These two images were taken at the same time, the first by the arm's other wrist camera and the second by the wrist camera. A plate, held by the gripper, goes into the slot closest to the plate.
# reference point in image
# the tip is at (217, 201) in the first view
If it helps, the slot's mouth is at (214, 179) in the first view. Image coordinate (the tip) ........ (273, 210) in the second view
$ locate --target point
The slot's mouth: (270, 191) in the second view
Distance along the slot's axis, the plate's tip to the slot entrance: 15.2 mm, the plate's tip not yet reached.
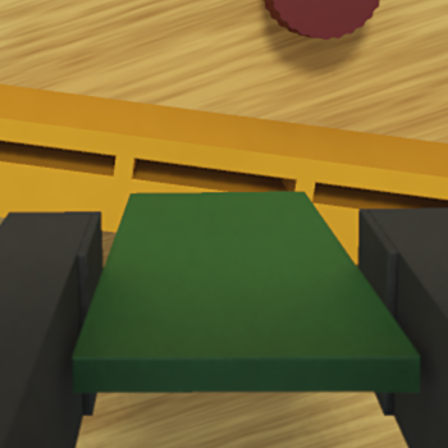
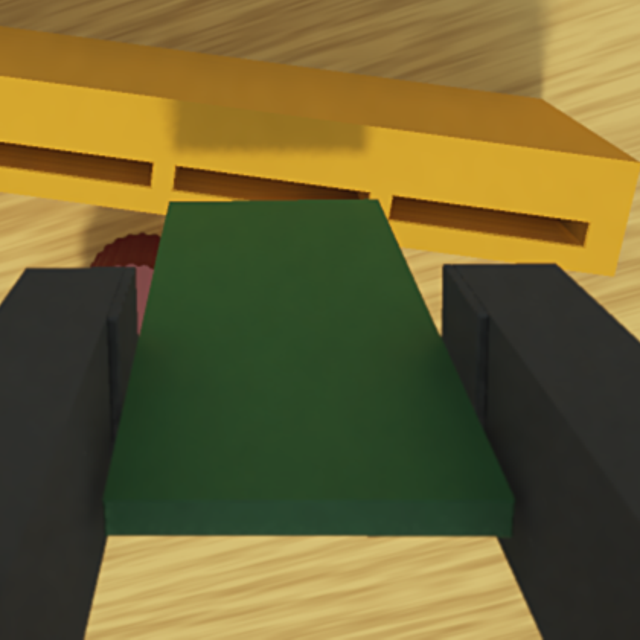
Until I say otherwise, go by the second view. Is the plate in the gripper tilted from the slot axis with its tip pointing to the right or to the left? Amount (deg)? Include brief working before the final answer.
Tip at (273, 210)
50 mm back along its center line: (288, 346)
If it were straight, that would be at (281, 337)
The difference has a component of 6.4 px to the right
At about 7.53 px/mm, that's 6.4 / 7.53 = 0.8 mm
Its rear end leans asin(0.8 / 50) = 1° that way, so its tip points to the left
So: 1° left
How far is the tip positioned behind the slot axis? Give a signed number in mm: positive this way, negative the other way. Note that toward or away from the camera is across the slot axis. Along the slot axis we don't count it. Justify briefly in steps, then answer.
The second view: tip at (273, 210), slot at (270, 191)
The first view: tip at (217, 201), slot at (214, 179)
Let g be the gap along the axis, d the offset away from the second view's camera, and s the offset to the right in the second view
s ≈ 0.2 mm
In the second view it looks 3.6 mm out along the axis: 0.32 g + 0.95 d = 3.6
In the first view it looks 4.8 mm out along the axis: 0.24 g - 0.96 d - 0.15 s = 4.8
Solving: g = 15.0 mm, d = -1.3 mm
So: -1.3
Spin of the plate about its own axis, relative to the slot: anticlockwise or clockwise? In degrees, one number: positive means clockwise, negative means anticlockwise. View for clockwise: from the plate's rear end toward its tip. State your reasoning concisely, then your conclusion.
Across its tip, its midline runs from (169, 211) to (378, 209)
Matched to the slot, that would run from (170, 196) to (376, 223)
So it's rolled about 9° anticlockwise
So: -9
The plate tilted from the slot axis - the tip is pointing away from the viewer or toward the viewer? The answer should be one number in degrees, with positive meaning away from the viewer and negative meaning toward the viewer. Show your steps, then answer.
If it were straight, the plate would be seen about 20° from end-on
It's seen about 21° from end-on
Its rear end leans 21 - 20 = 1° away from the viewer, so its tip points toward the viewer
So: -1
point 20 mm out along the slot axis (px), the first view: (219, 201)
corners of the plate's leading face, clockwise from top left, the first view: (130, 192), (304, 191), (304, 209), (130, 210)
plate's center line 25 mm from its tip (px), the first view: (222, 232)
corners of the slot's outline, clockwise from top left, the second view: (175, 165), (370, 192), (366, 216), (172, 189)
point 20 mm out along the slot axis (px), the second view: (272, 225)
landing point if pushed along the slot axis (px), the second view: (271, 185)
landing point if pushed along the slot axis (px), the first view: (213, 184)
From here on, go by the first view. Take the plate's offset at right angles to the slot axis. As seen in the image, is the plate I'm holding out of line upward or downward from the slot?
downward
